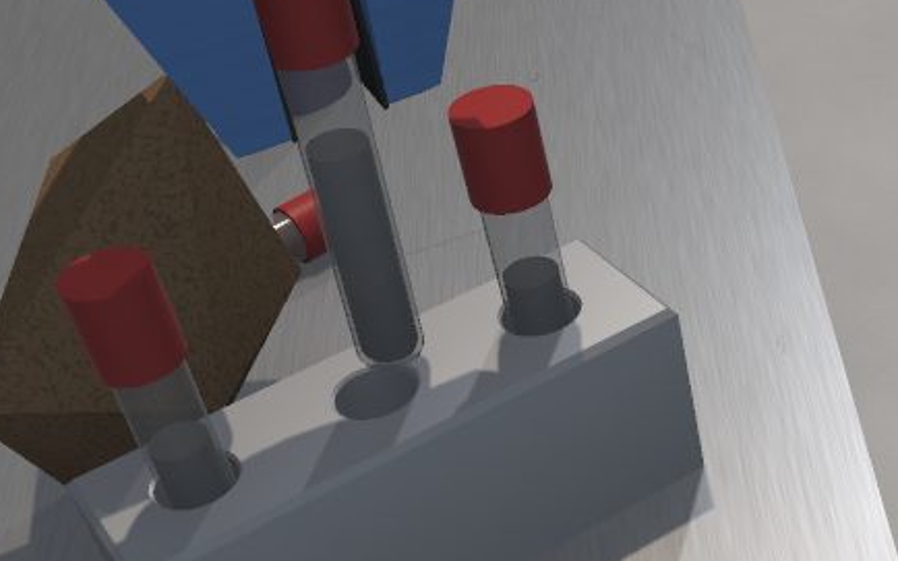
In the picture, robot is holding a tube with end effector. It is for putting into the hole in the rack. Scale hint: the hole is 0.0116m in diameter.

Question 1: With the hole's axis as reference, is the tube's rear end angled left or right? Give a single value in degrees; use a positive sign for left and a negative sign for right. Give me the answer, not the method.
-2
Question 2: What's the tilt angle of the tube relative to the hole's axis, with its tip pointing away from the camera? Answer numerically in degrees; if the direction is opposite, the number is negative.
1
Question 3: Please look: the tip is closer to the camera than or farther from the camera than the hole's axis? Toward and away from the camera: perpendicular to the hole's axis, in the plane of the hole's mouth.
Farther
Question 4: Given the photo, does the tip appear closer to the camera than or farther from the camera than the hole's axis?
Farther
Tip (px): (391, 350)
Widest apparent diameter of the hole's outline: 84 px
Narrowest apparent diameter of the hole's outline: 48 px
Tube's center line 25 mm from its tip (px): (351, 198)
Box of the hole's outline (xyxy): [333, 365, 415, 417]
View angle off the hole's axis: 55°
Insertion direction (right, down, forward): [0.12, 0.73, 0.67]
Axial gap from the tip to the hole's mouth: 3.0 mm
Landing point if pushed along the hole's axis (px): (397, 367)
